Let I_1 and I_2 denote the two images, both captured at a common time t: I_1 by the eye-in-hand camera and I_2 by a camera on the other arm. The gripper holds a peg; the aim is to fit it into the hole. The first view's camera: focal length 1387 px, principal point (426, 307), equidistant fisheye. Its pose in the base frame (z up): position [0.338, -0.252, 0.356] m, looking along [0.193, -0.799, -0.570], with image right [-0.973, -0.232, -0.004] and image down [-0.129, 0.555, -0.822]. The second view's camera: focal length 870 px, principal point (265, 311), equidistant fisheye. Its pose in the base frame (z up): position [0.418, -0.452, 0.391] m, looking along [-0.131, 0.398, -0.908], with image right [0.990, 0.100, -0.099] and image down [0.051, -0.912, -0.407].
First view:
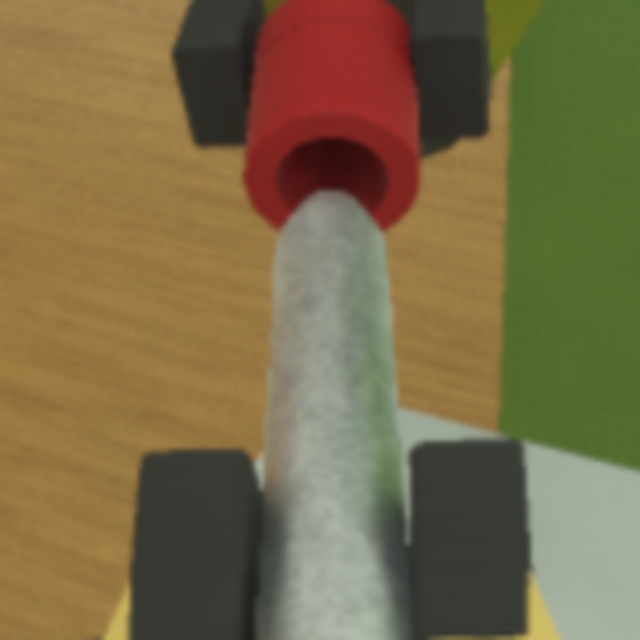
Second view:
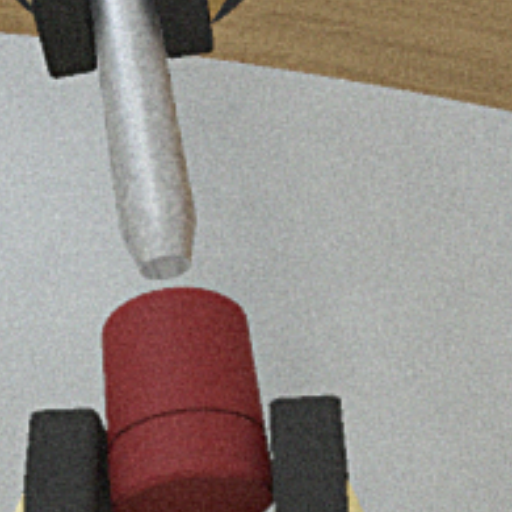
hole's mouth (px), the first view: (331, 181)
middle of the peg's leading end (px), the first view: (330, 220)
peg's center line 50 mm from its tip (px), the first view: (333, 482)
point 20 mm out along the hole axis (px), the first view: (329, 288)
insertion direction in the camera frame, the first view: [-0.03, -0.71, 0.71]
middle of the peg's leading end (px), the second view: (165, 268)
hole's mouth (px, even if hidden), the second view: (174, 330)
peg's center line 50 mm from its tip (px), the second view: (128, 38)
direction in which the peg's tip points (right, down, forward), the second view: [0.20, 0.90, -0.39]
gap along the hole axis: 11 mm
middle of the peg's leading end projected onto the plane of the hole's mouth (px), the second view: (170, 321)
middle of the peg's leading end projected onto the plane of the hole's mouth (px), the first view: (331, 166)
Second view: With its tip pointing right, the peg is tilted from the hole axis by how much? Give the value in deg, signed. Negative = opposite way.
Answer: 3
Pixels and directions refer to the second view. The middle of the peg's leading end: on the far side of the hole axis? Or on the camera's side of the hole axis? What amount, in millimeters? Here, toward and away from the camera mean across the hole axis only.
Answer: camera's side, 3 mm
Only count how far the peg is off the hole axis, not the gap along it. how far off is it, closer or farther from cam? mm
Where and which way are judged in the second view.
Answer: closer, 3 mm
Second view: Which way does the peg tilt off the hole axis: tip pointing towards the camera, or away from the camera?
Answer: away
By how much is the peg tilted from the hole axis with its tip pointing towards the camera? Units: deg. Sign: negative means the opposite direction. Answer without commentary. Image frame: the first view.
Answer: -12
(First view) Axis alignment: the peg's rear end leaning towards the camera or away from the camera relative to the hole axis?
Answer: towards
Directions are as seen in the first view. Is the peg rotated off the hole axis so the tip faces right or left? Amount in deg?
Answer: left, 1°
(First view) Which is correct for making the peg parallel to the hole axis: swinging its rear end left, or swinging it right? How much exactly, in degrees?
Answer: left, 1°
